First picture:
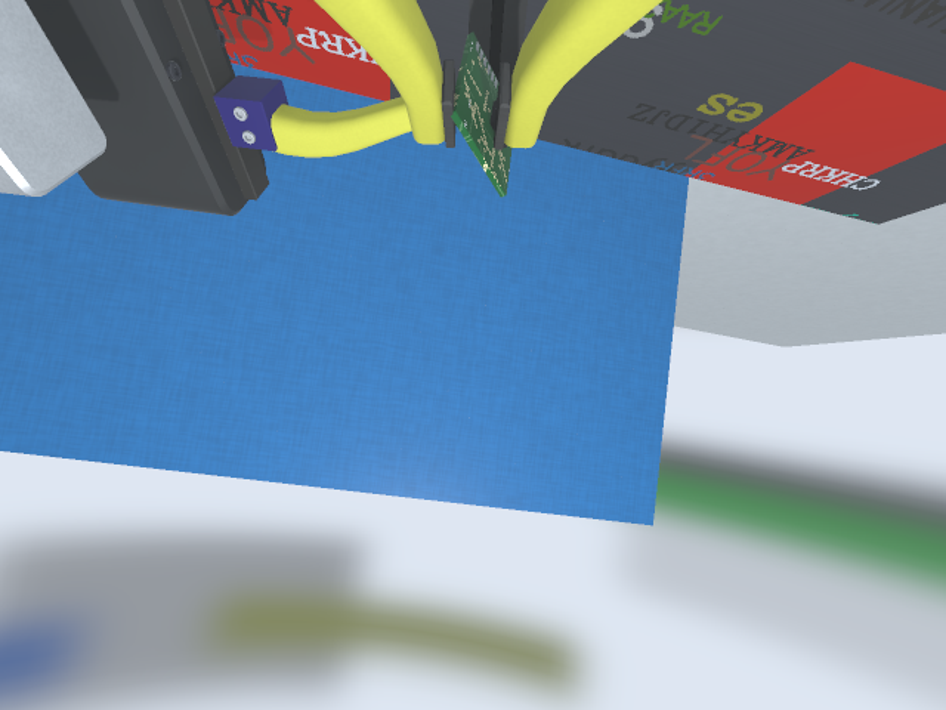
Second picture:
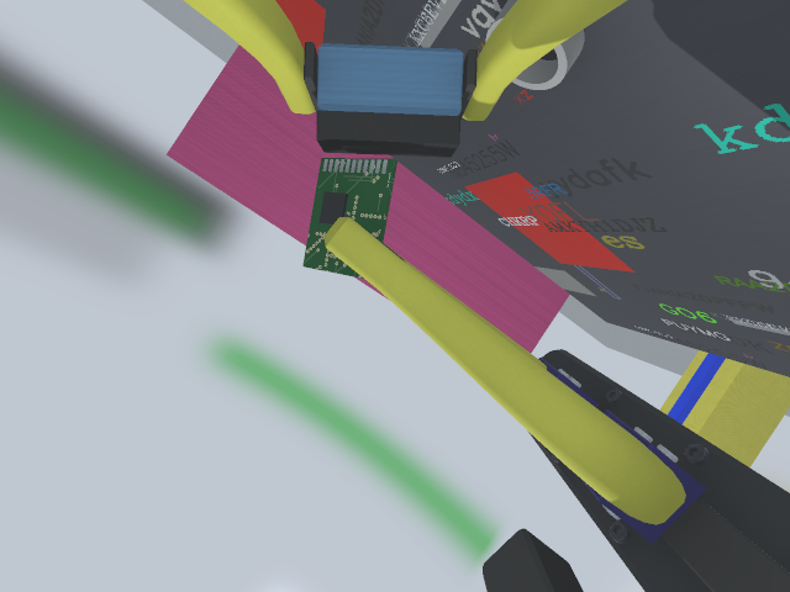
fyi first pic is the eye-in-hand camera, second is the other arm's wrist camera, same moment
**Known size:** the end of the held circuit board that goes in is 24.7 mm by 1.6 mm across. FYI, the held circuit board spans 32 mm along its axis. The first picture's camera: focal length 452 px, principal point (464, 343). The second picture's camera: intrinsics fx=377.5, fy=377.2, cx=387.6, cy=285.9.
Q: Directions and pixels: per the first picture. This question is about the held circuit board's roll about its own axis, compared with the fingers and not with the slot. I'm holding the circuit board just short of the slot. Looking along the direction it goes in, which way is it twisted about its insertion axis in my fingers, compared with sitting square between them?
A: Counterclockwise
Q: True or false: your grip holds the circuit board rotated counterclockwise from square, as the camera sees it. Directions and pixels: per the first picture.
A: True
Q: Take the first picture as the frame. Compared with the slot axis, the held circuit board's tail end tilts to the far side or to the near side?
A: Far side
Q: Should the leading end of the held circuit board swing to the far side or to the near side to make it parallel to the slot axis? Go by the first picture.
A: Far side
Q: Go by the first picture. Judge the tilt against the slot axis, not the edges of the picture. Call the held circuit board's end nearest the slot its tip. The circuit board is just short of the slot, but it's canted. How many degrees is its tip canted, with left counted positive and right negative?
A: -2.9°
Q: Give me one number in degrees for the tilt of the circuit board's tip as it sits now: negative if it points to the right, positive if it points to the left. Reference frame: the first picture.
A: -2.9°
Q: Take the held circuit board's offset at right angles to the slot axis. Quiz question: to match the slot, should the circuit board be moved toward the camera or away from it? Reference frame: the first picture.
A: Toward it
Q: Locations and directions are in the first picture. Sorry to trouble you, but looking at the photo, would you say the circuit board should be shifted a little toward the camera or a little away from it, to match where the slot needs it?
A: toward
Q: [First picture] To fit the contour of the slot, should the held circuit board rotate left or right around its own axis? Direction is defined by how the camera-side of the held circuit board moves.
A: Right
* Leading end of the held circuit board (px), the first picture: (493, 78)
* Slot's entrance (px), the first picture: (496, 38)
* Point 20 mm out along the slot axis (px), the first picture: (493, 71)
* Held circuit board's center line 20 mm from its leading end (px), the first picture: (485, 125)
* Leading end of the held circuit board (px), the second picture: (357, 159)
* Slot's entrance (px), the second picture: (387, 148)
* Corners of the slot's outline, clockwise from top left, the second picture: (339, 145), (435, 149), (434, 151), (341, 148)
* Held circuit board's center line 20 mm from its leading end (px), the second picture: (345, 230)
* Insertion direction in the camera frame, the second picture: [0.04, -0.99, -0.10]
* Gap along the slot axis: 3.1 mm
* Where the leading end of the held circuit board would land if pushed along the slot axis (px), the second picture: (357, 147)
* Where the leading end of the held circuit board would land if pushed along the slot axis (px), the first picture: (493, 73)
